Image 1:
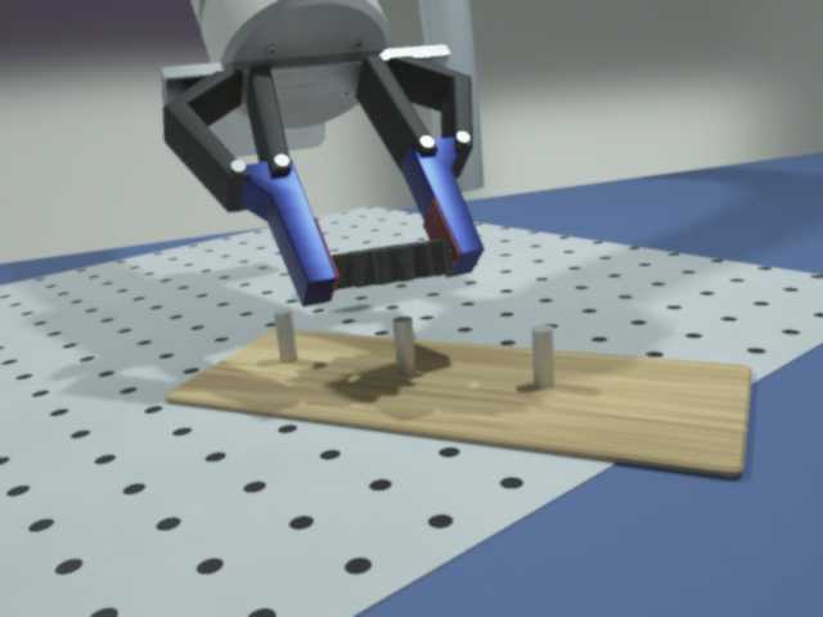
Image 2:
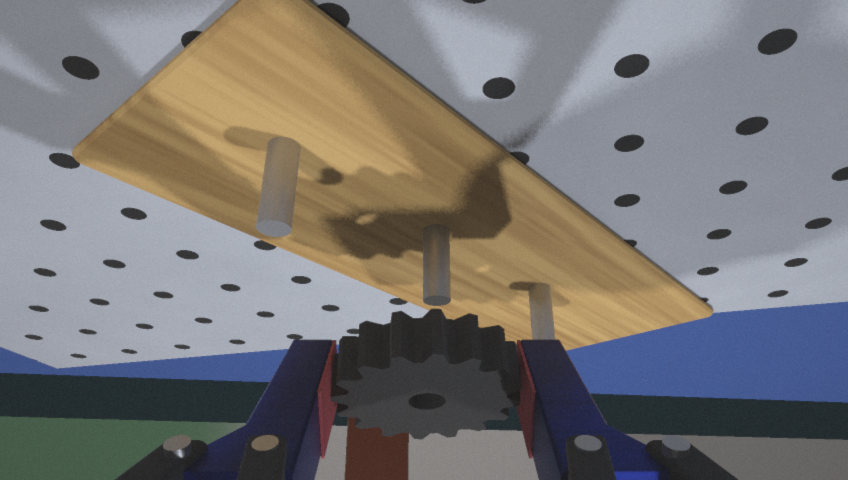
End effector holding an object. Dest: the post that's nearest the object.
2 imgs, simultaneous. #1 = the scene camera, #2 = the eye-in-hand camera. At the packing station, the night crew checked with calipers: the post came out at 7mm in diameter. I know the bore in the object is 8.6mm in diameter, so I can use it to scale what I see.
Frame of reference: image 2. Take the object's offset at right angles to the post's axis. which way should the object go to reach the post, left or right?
right
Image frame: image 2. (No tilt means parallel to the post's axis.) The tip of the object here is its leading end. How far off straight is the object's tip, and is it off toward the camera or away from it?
11°, away from the camera
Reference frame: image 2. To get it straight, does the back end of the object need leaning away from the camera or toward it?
Away from the camera
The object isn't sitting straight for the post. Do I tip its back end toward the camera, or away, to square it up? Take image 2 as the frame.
Away
